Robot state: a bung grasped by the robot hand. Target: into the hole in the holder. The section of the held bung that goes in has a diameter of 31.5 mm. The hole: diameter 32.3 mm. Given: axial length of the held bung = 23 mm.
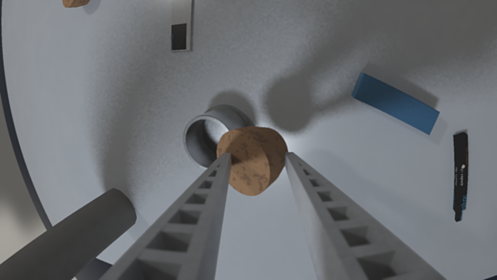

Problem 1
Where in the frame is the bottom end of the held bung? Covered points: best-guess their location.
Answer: (268, 149)
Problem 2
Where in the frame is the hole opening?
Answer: (207, 144)
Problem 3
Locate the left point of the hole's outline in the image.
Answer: (185, 141)
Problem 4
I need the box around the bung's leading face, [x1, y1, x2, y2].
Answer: [251, 127, 288, 170]
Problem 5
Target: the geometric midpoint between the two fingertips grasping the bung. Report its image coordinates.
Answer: (258, 158)
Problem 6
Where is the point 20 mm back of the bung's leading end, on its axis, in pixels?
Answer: (244, 162)
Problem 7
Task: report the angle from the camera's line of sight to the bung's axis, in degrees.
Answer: 41°
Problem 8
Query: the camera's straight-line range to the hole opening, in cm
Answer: 14.8 cm
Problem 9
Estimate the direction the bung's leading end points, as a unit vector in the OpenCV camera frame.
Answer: [0.64, -0.28, 0.72]
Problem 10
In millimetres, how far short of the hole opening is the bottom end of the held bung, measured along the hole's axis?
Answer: 4.6 mm
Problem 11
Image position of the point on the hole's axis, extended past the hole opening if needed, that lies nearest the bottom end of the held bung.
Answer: (203, 146)
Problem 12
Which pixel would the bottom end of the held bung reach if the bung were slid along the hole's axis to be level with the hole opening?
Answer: (270, 146)
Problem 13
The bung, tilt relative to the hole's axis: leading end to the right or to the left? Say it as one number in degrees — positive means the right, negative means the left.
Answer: 21
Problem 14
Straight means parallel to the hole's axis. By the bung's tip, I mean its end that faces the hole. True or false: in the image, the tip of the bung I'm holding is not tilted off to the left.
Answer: True
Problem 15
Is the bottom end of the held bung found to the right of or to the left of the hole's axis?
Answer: right
